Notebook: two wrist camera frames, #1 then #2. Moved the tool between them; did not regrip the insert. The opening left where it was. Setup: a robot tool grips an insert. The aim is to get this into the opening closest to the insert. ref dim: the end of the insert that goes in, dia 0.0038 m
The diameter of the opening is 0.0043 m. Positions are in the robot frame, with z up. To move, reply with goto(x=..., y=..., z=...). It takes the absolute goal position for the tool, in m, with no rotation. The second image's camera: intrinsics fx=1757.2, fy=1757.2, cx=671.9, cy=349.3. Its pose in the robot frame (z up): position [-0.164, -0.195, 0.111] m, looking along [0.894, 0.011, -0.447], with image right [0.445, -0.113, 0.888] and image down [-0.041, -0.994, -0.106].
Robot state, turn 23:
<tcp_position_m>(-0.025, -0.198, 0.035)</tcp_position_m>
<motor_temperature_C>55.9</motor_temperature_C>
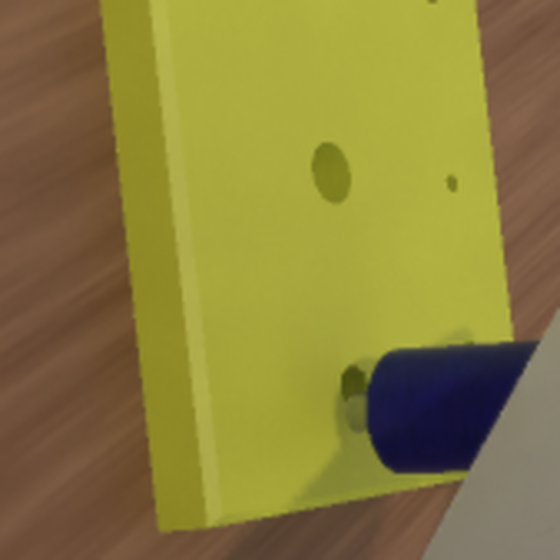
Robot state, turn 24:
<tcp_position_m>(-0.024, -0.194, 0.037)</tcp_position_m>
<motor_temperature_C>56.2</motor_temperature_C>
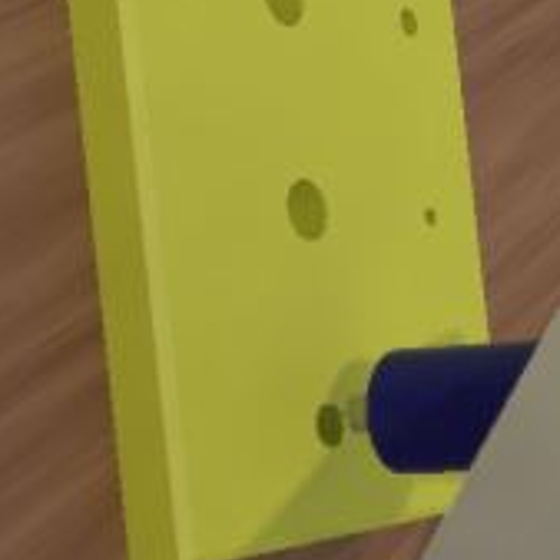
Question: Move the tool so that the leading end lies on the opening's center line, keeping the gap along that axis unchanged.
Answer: goto(x=-0.023, y=-0.195, z=0.037)
